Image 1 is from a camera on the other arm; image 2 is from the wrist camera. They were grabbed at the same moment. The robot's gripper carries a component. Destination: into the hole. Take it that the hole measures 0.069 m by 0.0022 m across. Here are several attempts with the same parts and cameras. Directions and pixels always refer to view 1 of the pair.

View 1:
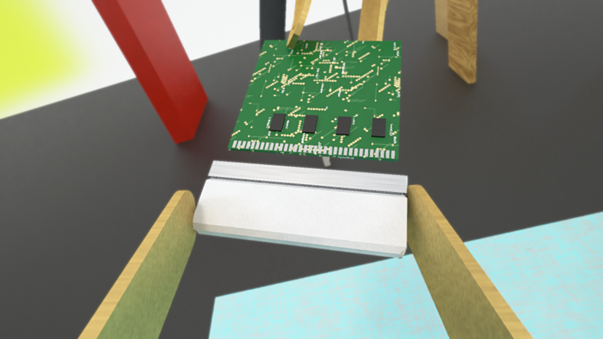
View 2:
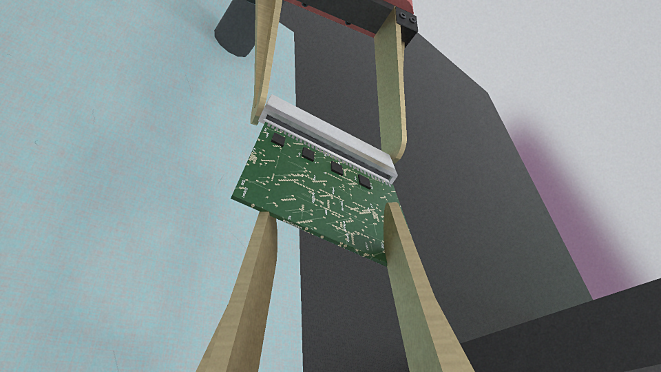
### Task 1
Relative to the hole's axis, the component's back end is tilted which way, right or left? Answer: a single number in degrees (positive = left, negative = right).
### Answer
0
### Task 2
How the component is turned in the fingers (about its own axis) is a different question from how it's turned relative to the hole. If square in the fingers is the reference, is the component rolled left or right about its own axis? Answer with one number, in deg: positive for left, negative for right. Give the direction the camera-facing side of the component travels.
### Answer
29
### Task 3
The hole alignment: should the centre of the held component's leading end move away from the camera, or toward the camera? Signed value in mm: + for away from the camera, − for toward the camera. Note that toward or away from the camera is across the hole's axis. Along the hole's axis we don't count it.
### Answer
0
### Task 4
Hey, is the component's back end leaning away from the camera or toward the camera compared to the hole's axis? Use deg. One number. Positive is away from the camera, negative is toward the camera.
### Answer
0
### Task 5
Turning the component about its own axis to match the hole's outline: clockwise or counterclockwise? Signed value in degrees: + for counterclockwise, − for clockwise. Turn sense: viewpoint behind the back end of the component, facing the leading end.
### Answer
0
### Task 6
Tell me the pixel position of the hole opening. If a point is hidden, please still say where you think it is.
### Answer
(306, 173)

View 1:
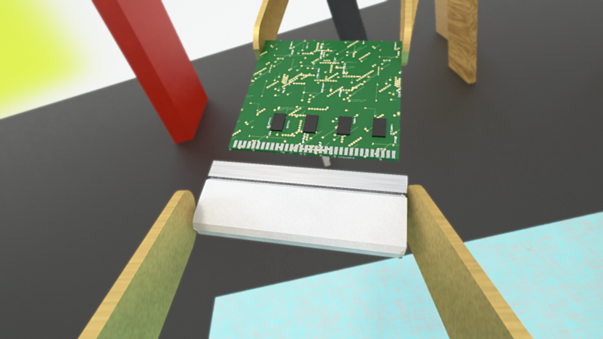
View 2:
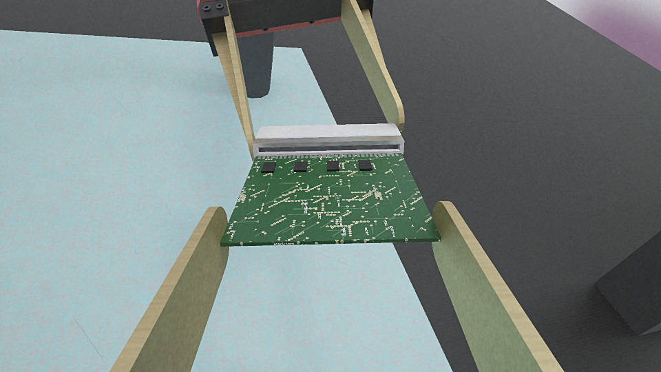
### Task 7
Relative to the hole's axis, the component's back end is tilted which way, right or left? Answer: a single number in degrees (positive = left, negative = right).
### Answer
0
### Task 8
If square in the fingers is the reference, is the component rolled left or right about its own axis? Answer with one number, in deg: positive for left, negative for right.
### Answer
0
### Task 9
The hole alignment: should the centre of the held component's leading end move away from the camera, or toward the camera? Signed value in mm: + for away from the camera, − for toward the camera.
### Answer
0
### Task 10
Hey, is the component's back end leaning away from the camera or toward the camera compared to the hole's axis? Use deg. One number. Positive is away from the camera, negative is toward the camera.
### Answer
0
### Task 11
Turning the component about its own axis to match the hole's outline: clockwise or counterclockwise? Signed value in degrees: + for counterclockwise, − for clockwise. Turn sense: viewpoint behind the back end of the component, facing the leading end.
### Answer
0
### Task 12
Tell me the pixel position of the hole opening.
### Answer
(306, 173)
